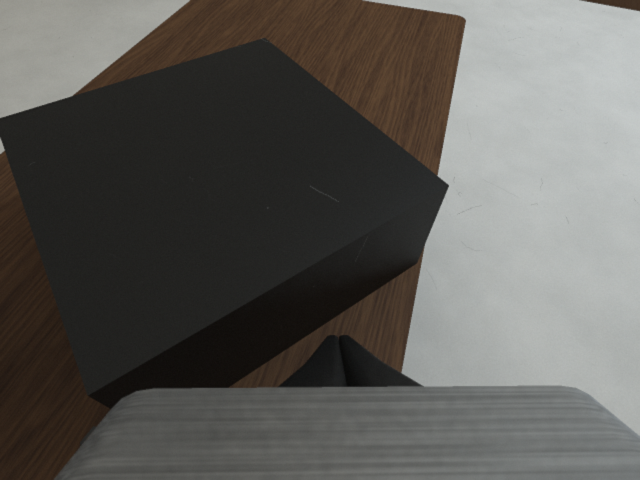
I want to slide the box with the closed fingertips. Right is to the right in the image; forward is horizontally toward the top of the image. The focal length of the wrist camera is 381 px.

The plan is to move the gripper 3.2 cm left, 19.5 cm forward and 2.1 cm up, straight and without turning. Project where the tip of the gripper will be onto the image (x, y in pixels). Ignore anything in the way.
(279, 30)

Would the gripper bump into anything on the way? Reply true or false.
true
